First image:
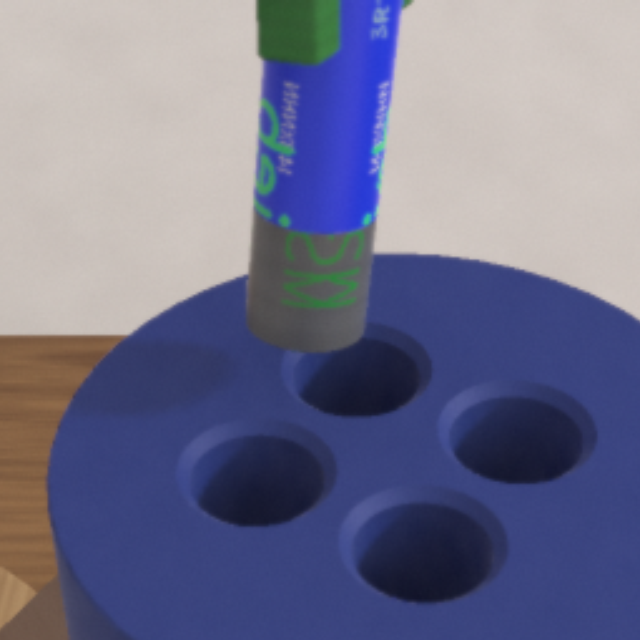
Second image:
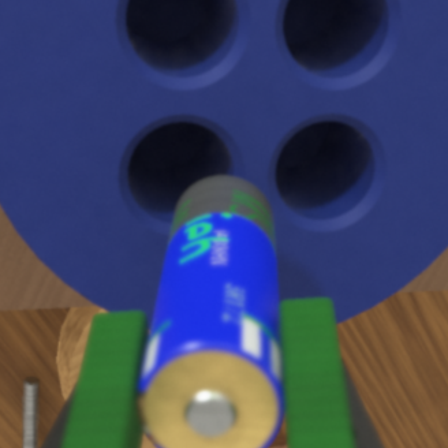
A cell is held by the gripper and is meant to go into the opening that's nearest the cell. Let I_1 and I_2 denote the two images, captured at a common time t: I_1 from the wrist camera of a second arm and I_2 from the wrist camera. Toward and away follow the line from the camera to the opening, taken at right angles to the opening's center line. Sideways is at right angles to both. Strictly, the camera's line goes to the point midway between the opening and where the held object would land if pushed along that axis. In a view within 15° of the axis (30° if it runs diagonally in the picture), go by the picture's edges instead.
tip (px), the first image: [304, 326]
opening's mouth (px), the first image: [356, 368]
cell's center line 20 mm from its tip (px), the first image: [319, 165]
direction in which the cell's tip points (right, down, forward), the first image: [-0.06, 0.80, 0.60]
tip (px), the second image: [223, 222]
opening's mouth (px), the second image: [182, 176]
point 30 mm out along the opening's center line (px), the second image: [214, 253]
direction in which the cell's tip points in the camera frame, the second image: [-0.02, -0.42, 0.91]
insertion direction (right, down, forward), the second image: [-0.21, -0.41, 0.89]
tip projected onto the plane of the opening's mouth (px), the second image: [215, 204]
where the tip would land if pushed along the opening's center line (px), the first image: [305, 378]
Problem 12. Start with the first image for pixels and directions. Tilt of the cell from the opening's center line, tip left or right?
left
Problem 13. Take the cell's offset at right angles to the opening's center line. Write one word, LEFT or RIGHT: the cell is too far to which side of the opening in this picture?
LEFT
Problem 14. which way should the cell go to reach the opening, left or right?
right
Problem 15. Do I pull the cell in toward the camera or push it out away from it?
Push it out away from the camera, 2 mm.
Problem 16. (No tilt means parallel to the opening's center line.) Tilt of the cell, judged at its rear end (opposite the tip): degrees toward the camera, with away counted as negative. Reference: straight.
-10°
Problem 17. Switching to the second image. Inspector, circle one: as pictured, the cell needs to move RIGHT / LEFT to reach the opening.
Left
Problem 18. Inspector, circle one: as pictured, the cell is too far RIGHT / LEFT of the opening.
Right
